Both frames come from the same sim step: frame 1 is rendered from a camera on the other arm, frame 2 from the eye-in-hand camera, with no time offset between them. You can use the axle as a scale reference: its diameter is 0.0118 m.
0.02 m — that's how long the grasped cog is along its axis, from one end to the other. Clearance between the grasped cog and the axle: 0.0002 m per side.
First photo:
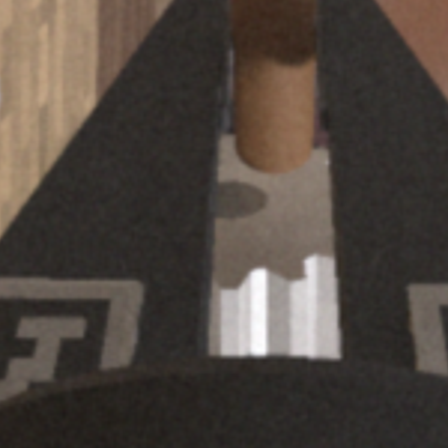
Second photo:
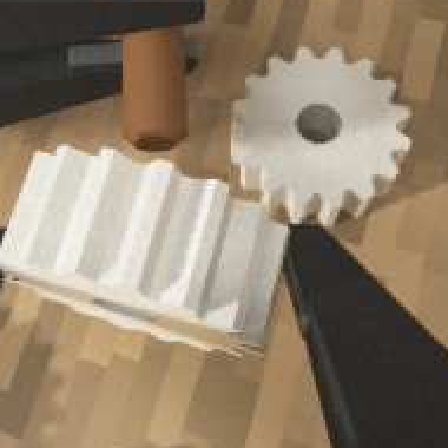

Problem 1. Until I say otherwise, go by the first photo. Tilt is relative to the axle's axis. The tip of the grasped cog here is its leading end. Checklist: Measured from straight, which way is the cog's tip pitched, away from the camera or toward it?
The tip is pitched 18° away from the camera.
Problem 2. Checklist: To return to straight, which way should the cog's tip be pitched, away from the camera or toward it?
The tip should be pitched 18° toward the camera.
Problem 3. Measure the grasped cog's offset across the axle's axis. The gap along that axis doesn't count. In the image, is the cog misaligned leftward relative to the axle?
Yes
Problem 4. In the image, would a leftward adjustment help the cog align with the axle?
No
